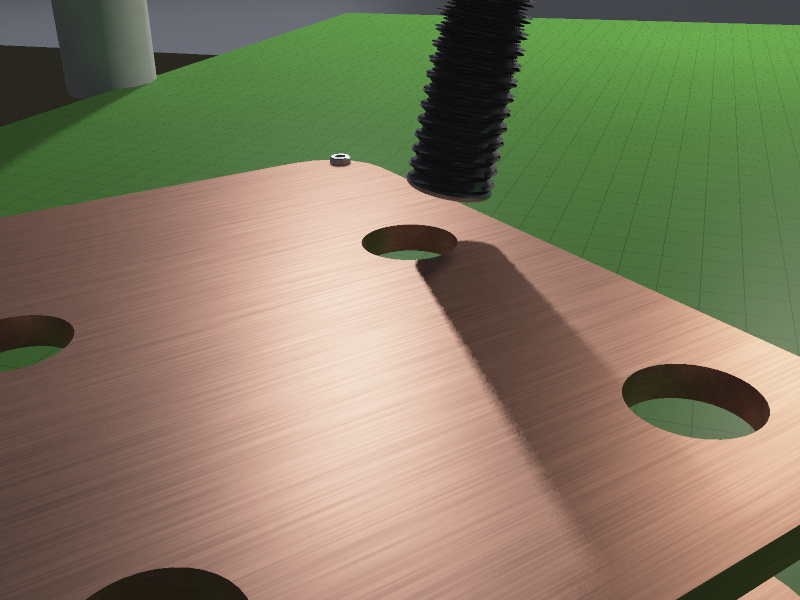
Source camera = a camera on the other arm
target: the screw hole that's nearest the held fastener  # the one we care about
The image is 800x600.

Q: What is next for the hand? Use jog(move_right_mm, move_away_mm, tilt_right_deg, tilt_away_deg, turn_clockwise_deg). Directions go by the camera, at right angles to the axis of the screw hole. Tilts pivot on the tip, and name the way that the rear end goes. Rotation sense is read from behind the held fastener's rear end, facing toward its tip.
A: jog(-6.9, -4.5, -11, -2, 0)
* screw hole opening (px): [409, 241]
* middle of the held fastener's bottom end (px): [448, 188]
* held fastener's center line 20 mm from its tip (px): [472, 75]
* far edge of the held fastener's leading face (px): [447, 177]
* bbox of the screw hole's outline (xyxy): [362, 224, 457, 259]
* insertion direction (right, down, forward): [0.02, 0.90, 0.43]
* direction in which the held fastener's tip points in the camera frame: [-0.18, 0.90, 0.40]
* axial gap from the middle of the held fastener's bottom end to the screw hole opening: 8.3 mm
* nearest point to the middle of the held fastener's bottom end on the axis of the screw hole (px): [409, 196]
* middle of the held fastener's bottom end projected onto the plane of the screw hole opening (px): [448, 232]
